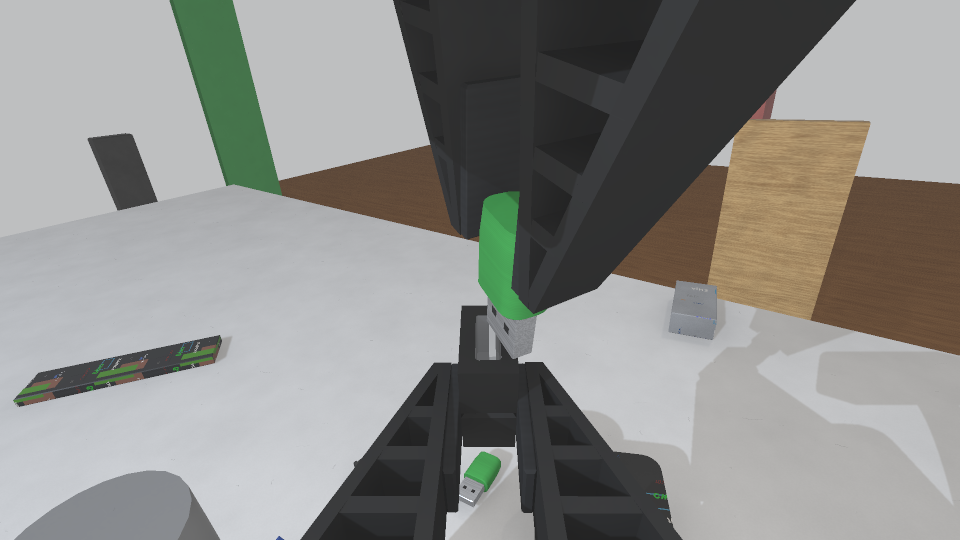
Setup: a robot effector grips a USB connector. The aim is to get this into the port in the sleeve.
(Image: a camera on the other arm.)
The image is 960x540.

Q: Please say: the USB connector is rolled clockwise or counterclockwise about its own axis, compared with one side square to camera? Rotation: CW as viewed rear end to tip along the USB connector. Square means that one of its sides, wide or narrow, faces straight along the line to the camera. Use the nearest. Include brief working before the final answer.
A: Across its tip, its midline runs from [498, 339] to [517, 332]
Square to the camera, that would run from [497, 335] to [519, 337]
So it's rolled about 32° counterclockwise
So: Counterclockwise
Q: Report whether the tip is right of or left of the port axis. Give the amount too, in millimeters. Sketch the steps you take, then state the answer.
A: Tip at [508, 336], port at [487, 336]
Gap along the axis ≈ 0.4 mm
Pushed straight in, it lands at [508, 337]
Its miss has a component of 20.3 px right
Scale that way ≈ 4.78 px/mm
Offset = 20.3 / 4.78 = 4.2 mm
So: Right, 4.2 mm
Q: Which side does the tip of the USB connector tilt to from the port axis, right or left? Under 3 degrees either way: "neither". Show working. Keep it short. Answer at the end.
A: Tip at [508, 336]
10 mm back along its center line: [511, 300]
If it were straight, that would be at [509, 300]
The difference has a component of 2.1 px right
At about 5.16 px/mm, that's 2.1 / 5.16 = 0.4 mm
Its rear end leans asin(0.4 / 10) = 2° that way, so its tip points left
So: neither
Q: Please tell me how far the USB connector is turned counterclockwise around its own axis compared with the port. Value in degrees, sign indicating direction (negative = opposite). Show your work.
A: Across its tip, its midline runs from [498, 339] to [517, 332]
Matched to the port, that would run from [497, 335] to [519, 336]
So it's rolled about 25° counterclockwise
So: 25
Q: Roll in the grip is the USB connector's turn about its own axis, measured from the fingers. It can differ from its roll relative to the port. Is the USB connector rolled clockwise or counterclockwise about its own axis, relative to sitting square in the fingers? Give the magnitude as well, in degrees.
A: Clockwise, 4 degrees
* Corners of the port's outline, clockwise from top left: [475, 315], [499, 315], [501, 360], [475, 360]
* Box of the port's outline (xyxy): [475, 315, 501, 360]
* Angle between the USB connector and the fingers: 0 degrees
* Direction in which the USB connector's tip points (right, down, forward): [-0.02, 0.78, 0.62]
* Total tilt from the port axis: 2 degrees
